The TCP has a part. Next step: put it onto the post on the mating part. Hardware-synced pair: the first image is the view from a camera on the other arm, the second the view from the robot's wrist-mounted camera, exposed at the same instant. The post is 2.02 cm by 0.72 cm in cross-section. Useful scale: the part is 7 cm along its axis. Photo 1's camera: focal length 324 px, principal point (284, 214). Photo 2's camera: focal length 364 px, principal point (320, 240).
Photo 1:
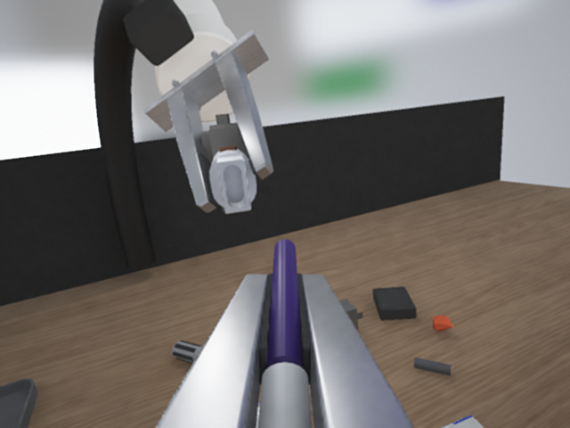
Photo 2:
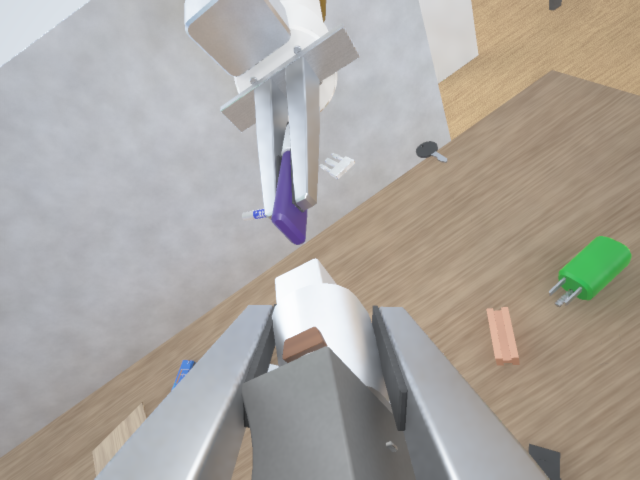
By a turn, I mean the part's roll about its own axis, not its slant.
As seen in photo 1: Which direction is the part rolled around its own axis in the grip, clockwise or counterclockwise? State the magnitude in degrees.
27.7° clockwise

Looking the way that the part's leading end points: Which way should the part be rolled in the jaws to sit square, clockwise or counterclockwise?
Clockwise

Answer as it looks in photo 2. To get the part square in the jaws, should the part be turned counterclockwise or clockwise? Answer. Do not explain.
Clockwise
